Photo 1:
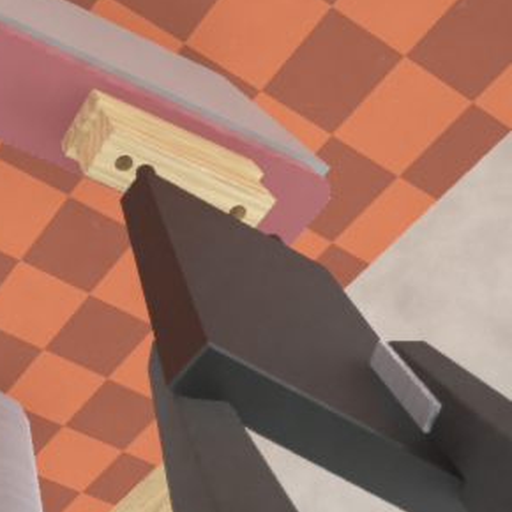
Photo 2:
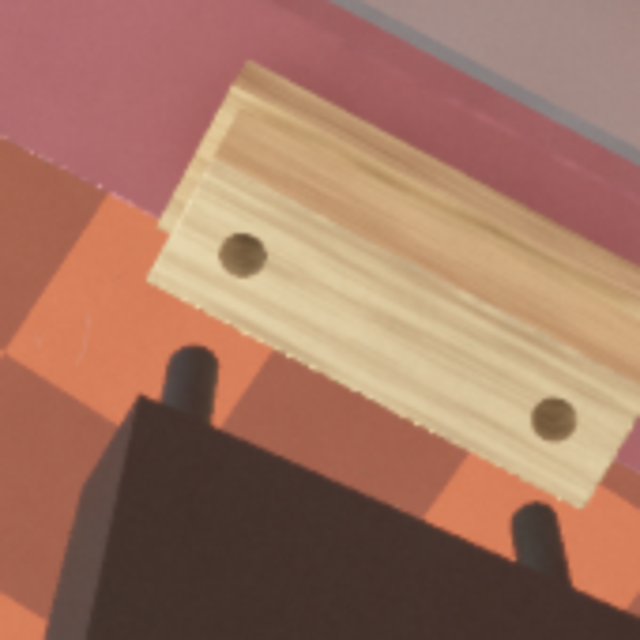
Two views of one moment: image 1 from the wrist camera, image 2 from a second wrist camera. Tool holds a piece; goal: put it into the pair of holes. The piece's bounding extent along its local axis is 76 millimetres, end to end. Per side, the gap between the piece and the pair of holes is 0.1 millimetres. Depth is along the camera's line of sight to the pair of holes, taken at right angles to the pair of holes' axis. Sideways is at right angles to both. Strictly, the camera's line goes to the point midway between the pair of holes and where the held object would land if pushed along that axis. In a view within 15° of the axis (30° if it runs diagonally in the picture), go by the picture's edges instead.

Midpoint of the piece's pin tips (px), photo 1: (208, 206)
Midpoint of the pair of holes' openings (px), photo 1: (181, 188)
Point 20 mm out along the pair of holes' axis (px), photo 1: (208, 228)
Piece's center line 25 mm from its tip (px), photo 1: (235, 257)
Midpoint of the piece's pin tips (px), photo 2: (367, 443)
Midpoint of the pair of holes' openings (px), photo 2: (398, 338)
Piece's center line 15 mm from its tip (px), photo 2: (372, 564)
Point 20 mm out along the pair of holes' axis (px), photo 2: (378, 455)
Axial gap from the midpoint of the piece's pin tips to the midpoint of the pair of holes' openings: 14.2 mm
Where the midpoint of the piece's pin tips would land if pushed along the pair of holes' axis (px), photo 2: (383, 361)
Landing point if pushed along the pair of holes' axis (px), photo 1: (189, 179)
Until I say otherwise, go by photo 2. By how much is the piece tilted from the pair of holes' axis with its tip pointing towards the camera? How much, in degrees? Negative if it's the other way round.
3
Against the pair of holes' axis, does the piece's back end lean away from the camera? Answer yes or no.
Yes
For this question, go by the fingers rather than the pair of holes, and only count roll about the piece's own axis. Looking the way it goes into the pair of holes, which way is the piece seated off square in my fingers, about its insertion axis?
Clockwise
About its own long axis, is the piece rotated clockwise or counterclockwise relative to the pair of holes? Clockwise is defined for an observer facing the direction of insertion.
Clockwise
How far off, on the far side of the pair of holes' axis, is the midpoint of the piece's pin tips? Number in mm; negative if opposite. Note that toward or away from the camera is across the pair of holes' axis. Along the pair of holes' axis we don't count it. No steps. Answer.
2.9
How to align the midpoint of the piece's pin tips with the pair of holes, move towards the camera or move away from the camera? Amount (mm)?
2.9 mm towards
